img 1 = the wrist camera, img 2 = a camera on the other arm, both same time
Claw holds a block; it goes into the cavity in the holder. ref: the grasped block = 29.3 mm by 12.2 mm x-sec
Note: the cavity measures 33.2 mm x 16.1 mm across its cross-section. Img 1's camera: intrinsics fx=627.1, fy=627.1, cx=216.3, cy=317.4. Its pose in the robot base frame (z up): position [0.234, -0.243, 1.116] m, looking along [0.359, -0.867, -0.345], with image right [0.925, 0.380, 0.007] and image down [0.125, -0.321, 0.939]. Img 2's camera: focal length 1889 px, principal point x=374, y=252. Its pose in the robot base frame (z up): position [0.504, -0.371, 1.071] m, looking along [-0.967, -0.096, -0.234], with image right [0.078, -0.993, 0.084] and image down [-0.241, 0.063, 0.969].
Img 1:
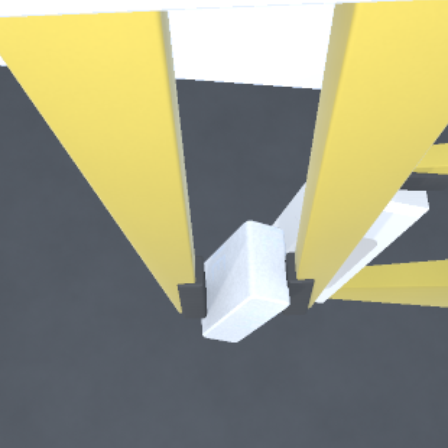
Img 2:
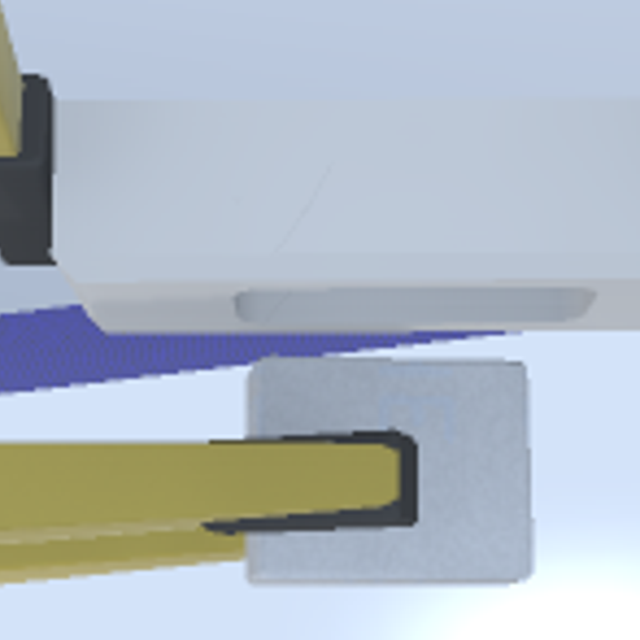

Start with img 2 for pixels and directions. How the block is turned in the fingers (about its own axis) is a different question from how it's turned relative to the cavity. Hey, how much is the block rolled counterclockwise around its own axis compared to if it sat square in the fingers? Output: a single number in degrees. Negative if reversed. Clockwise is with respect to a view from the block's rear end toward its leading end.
-29

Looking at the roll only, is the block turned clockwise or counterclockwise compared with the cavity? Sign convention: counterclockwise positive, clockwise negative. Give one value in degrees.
-8

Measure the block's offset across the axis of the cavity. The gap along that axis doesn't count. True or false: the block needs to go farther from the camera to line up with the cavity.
False

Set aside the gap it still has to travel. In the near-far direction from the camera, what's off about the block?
It's too far from the camera.

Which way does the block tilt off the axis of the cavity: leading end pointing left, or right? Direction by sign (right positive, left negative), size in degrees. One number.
0
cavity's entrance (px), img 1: x=329, y=264
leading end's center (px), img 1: x=240, y=248
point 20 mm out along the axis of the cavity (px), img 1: x=336, y=324
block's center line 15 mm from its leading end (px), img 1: x=242, y=295
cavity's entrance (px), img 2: x=413, y=306
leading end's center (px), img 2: x=385, y=367
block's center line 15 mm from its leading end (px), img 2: x=387, y=505
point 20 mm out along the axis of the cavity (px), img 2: x=417, y=521
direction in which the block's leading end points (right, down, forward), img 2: [-0.01, -0.97, 0.23]
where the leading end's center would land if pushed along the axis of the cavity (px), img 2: x=385, y=362
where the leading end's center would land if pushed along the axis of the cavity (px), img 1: x=240, y=247
